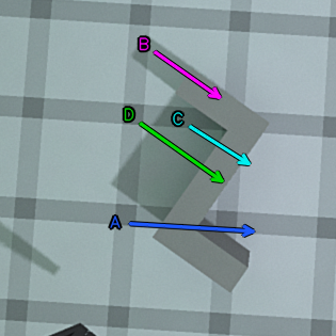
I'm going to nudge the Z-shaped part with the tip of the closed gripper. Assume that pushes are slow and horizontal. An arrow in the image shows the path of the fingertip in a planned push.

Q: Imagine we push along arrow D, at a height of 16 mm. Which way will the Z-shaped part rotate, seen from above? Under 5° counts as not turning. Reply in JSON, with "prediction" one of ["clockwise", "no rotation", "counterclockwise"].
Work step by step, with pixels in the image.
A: The push goes from [140, 123] to [221, 180].
In the image, it goes mostly right.
The center of mass is at [214, 177].
The push's line passes through the center of mass.
Pushing right, through the center of mass, slides it with almost no turn.
Answer: {"prediction": "no rotation"}
